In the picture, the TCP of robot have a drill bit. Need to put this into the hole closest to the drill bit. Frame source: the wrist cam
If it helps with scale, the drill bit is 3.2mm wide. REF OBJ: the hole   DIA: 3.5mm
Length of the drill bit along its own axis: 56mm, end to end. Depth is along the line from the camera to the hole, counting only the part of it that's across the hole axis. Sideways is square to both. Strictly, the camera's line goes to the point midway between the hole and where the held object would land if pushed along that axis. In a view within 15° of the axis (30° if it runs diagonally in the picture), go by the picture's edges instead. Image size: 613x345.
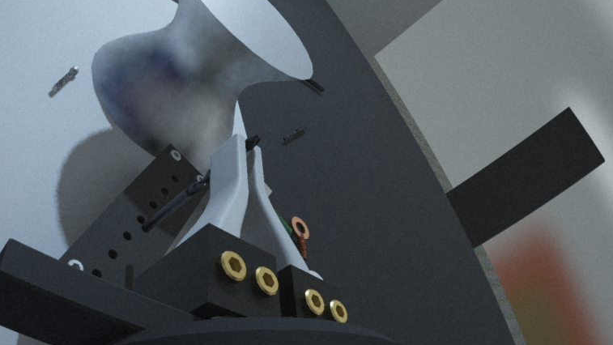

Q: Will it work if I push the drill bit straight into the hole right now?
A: Not yet. Shift the drill bit 2.0 mm toward the top of the picture. Then slide it straight in.

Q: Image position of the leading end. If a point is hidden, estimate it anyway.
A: (144, 228)

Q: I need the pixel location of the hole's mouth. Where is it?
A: (127, 236)

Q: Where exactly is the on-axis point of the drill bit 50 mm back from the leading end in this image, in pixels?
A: (245, 147)

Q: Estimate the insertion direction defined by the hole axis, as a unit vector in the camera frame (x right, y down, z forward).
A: [-0.66, 0.54, 0.52]

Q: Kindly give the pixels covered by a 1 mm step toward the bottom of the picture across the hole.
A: 2.8

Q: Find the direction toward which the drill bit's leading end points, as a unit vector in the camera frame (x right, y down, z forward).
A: [-0.67, 0.52, 0.53]

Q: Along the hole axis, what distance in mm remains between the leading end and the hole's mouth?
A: 8.6 mm

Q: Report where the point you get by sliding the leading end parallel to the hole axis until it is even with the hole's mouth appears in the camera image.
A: (131, 240)

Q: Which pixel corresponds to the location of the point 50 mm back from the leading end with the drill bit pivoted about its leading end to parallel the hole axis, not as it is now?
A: (243, 143)

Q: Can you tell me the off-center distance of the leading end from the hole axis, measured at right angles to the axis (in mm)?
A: 2.1 mm
